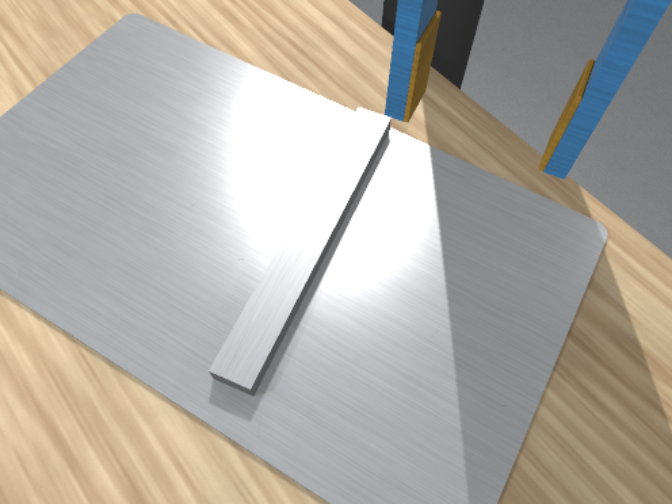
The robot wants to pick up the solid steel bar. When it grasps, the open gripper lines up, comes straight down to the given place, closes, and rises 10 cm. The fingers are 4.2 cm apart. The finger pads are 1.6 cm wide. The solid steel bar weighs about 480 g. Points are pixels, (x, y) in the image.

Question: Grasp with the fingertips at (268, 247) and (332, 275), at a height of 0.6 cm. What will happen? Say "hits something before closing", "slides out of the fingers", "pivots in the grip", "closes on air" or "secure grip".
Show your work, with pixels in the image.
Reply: Way in: clear.
The fingers overlap it by 0.7 cm from their tips.
Width at the pads: 2.4 cm
Once gripped, the pads press on it head-on.
Weight: about 480 g
Center of mass: (312, 233), 2.0 cm horizontally from the middle of where it's gripped
The pads can hold that.
Answer: secure grip
